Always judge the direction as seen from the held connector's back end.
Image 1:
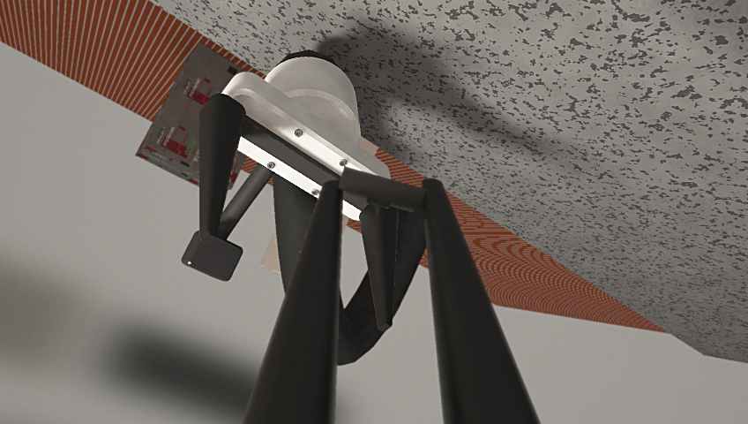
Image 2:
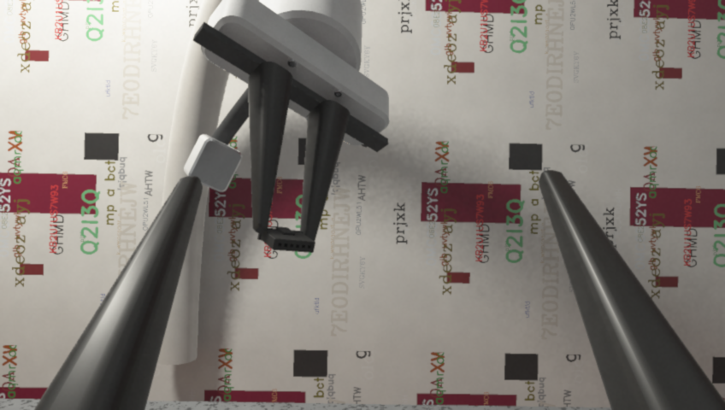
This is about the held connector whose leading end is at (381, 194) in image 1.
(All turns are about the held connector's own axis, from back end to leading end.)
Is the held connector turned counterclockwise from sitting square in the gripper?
no

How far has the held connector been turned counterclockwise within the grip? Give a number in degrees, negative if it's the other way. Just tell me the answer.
-16.9
